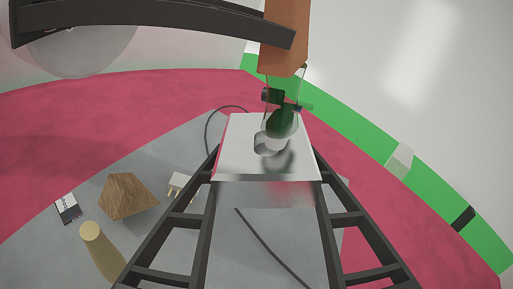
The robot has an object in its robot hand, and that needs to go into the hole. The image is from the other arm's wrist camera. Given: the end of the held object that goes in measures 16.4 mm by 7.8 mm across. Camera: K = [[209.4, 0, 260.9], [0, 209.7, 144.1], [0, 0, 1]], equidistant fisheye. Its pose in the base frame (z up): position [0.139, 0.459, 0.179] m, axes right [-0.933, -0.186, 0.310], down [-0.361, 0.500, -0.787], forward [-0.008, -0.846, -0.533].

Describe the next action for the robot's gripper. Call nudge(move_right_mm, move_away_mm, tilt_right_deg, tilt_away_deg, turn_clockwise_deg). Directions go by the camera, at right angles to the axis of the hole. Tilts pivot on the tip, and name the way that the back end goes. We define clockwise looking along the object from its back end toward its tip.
nudge(-4.8, -0.4, -3, 2, -21)
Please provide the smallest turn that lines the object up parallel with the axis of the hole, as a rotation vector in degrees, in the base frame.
[1, 3, -1]
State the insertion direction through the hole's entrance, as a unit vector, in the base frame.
[-0.30, -0.07, -0.95]
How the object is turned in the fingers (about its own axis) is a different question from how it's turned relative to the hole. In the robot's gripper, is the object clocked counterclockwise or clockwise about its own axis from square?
clockwise
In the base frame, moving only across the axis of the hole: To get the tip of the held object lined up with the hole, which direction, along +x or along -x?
+x
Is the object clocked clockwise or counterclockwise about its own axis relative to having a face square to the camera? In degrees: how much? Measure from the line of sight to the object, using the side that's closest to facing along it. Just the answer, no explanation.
14 degrees clockwise
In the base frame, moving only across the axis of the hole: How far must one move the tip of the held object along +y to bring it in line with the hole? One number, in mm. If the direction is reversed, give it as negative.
1
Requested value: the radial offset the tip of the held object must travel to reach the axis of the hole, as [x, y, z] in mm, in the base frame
[4.4, 1.0, -1.5]
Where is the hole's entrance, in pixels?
[266, 142]
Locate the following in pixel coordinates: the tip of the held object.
[278, 138]
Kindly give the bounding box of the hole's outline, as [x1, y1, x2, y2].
[253, 130, 279, 156]
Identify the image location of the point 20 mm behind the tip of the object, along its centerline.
[283, 90]
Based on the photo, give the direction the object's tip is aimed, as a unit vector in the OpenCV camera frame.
[-0.04, 0.80, 0.59]
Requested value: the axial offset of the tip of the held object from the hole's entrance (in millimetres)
2
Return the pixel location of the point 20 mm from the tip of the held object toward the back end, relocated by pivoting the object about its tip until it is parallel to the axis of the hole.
[280, 89]
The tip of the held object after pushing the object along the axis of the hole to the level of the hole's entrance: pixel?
[278, 142]
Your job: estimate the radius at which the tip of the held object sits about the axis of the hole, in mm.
5
